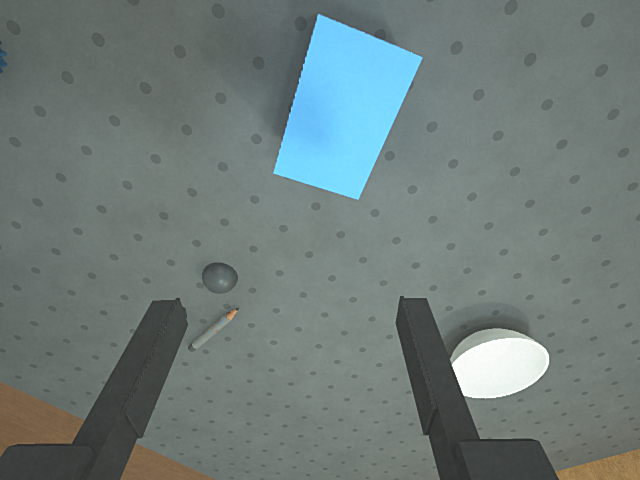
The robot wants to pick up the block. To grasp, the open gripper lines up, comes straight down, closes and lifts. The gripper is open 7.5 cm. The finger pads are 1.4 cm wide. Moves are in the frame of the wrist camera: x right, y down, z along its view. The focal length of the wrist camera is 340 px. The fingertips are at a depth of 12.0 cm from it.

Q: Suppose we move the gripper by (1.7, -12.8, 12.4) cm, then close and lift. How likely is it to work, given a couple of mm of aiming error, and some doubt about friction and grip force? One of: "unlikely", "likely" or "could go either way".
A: unlikely

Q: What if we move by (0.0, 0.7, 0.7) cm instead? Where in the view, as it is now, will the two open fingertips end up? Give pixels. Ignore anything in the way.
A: (191, 325) and (393, 323)

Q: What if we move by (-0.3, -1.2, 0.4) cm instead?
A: (181, 275) and (387, 274)

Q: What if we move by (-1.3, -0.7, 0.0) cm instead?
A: (146, 292) and (359, 290)

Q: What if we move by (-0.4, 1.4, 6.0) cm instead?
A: (221, 313) and (363, 311)

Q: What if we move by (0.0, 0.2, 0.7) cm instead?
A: (193, 311) and (394, 310)

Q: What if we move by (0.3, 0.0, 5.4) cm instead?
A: (232, 289) and (379, 287)

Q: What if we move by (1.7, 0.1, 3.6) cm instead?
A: (252, 296) and (415, 295)

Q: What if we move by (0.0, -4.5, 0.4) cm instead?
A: (188, 185) and (395, 183)
